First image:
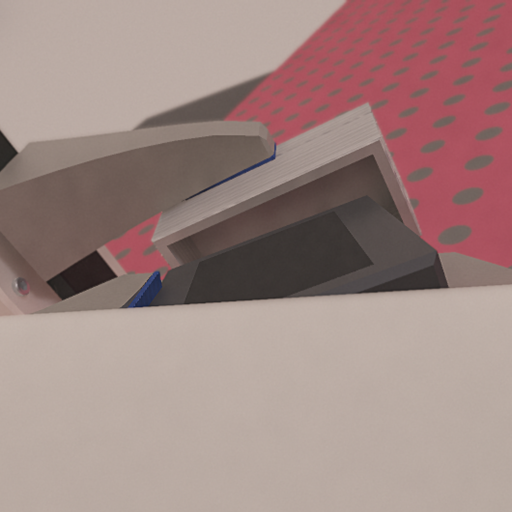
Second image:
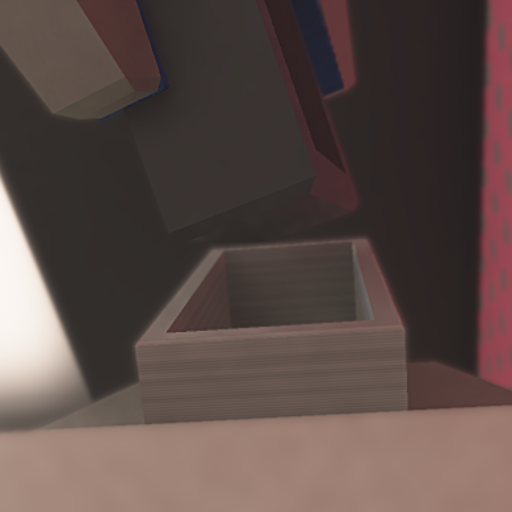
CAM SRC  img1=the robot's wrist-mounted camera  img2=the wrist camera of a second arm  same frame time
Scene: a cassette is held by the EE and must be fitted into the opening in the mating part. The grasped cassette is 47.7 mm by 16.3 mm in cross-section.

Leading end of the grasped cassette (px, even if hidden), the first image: (278, 264)
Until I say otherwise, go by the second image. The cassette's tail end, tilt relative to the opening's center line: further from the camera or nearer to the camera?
Further
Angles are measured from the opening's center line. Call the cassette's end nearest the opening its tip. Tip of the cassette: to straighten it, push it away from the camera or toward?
Away
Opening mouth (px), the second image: (280, 276)
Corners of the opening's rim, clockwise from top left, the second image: (223, 250), (352, 241), (374, 319), (165, 333)
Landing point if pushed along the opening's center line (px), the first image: (279, 247)
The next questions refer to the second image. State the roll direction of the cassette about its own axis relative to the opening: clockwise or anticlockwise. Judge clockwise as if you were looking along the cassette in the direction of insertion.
Clockwise
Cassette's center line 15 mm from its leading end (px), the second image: (248, 113)
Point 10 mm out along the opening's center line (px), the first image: (284, 262)
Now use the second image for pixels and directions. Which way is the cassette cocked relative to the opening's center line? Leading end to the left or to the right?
Right
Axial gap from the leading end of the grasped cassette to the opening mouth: 7.3 mm
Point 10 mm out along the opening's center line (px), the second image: (274, 202)
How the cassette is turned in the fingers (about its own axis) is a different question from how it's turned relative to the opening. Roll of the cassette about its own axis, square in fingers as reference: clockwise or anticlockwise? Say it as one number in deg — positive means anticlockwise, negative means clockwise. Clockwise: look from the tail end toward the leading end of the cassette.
+15.9
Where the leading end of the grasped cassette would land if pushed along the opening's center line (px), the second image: (291, 279)
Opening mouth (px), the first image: (284, 238)
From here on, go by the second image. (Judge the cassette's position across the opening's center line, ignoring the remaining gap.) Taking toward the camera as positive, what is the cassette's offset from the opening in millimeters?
2.4 mm
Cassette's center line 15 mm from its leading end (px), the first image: (281, 283)
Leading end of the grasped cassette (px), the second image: (287, 223)
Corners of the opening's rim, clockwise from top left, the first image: (166, 245), (372, 154), (407, 231), (211, 309)
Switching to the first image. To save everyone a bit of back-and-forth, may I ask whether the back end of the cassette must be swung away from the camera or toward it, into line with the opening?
Away
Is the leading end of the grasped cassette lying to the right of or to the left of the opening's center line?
Left
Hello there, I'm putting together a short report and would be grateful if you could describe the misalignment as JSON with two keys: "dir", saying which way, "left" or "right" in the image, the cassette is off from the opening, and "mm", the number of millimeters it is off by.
{"dir": "left", "mm": 1.3}
